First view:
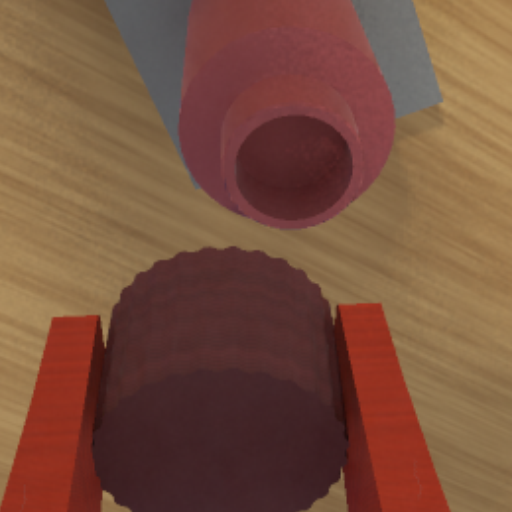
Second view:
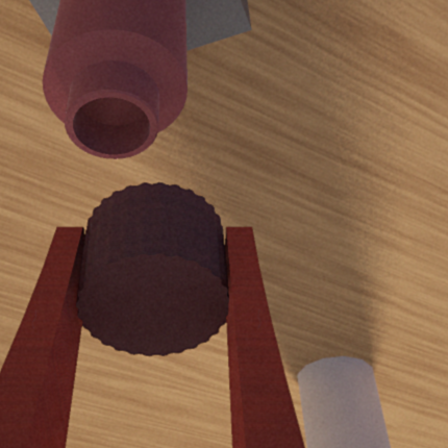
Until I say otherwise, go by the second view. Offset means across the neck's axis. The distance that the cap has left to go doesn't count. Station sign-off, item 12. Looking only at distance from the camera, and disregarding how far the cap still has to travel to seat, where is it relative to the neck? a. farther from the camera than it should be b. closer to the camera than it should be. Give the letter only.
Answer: b

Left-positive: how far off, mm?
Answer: -13 mm

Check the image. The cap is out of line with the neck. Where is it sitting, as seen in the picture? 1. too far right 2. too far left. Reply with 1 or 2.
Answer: 1

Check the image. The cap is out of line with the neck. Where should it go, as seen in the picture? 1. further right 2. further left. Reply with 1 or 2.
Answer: 2

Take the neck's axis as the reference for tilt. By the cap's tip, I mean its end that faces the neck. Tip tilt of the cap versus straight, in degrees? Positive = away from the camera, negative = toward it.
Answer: +7°

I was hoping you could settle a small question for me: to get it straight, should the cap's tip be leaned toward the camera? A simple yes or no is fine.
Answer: Yes

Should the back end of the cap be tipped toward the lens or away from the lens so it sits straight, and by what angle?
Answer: Away from the lens, 7°
